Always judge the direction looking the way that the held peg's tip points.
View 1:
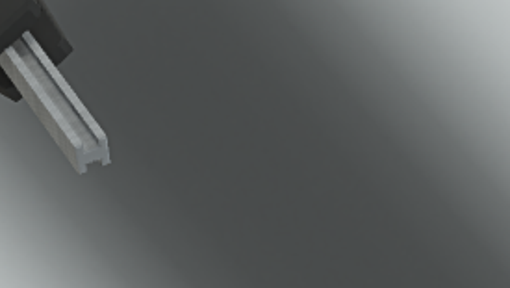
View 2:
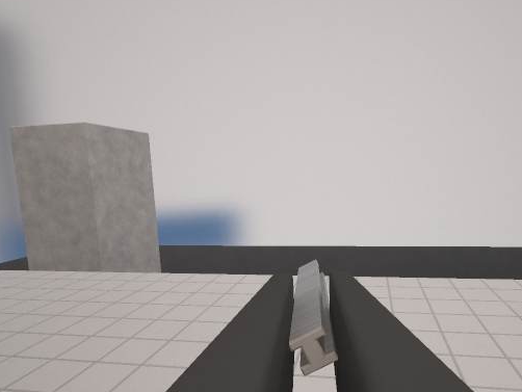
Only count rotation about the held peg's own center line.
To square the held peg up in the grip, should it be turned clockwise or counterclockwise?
clockwise
